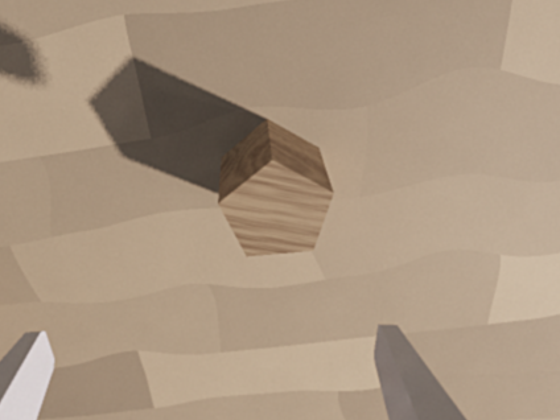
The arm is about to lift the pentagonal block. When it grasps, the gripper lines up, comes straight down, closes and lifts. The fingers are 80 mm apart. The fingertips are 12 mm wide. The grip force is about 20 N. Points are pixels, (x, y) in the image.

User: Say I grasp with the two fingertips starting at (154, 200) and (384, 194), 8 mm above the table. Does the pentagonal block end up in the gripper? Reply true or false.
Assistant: true
